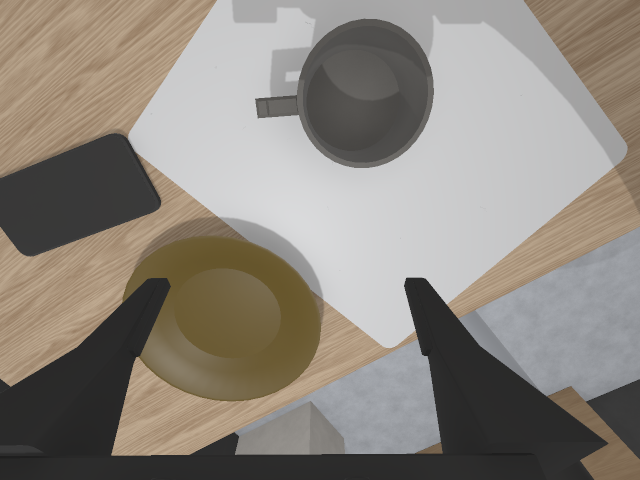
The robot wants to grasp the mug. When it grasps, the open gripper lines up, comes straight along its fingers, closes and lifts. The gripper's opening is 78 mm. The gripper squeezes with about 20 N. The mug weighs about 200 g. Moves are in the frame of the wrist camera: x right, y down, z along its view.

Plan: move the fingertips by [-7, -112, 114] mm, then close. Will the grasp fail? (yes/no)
no

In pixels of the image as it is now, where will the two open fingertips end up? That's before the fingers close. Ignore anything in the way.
[236, 96] and [350, 96]
